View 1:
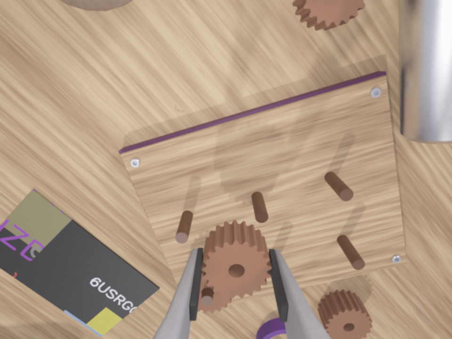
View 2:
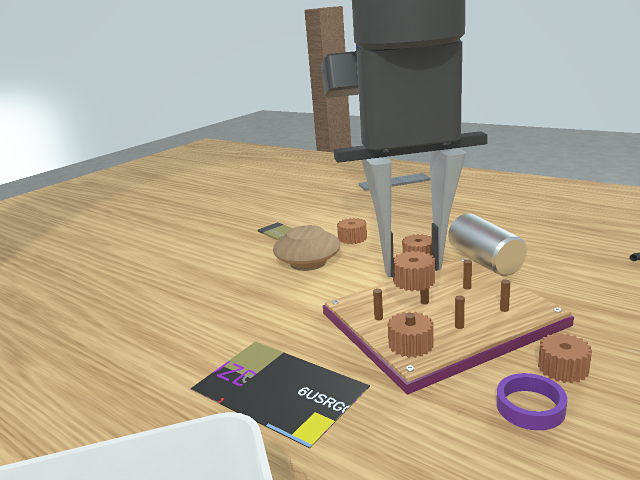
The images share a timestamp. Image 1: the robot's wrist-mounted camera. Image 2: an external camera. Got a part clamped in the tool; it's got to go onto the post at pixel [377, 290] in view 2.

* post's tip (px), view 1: (181,238)
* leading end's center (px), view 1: (235,247)
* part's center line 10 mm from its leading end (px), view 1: (236,262)
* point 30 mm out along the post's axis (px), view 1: (168,289)
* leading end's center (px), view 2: (413,281)
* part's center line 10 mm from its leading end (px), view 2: (413,266)
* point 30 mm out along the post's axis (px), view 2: (375,246)
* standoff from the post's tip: 3.7 mm
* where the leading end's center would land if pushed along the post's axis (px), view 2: (414,286)
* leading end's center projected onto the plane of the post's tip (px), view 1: (235,242)

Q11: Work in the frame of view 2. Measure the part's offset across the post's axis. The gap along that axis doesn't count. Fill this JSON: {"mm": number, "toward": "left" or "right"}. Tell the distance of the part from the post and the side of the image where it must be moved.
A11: {"mm": 22.5, "toward": "left"}

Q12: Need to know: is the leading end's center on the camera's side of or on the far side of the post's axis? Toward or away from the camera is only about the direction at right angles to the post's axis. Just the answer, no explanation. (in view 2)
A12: far side

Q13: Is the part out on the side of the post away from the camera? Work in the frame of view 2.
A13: Yes
